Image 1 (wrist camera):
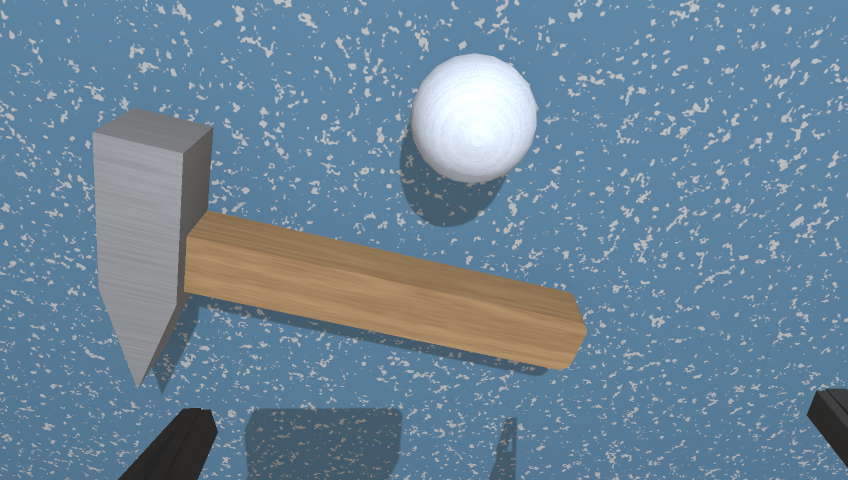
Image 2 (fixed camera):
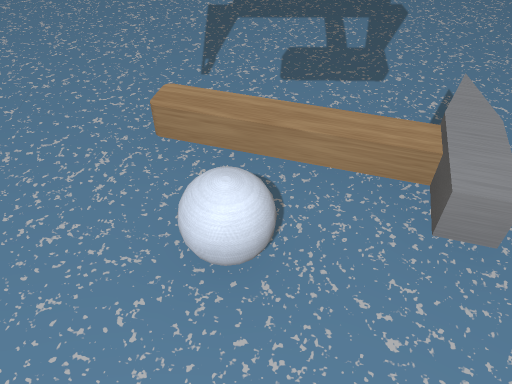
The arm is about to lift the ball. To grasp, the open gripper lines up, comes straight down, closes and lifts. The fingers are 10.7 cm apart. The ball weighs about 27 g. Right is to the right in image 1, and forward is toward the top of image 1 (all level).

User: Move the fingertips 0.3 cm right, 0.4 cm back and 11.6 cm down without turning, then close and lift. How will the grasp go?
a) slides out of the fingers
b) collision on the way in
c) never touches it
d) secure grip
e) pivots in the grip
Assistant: a

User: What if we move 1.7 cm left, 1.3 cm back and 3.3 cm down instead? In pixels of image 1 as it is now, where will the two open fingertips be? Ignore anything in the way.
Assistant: (201, 354) and (636, 339)

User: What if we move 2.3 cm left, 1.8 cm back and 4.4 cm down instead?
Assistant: (199, 341) and (598, 327)

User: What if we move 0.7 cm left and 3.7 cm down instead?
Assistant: (239, 301) and (685, 284)

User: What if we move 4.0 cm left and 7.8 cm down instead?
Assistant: (172, 223) and (520, 208)

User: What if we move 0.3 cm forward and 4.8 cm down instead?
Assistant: (277, 268) and (697, 251)
